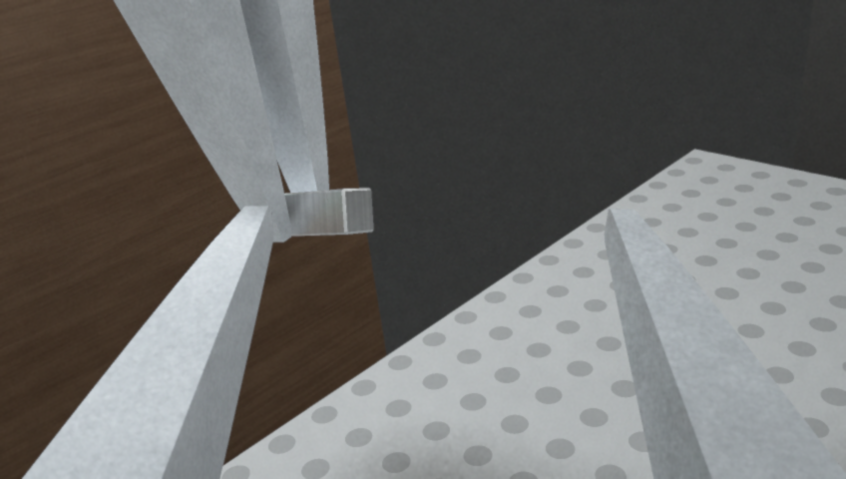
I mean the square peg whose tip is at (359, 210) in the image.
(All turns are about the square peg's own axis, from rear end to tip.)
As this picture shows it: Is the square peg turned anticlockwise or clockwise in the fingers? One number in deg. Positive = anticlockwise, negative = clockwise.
-21

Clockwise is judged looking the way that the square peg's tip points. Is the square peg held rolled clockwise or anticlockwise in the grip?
anticlockwise

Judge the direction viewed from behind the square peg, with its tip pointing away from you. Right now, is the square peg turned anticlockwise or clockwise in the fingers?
anticlockwise

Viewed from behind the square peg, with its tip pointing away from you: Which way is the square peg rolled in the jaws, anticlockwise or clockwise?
anticlockwise
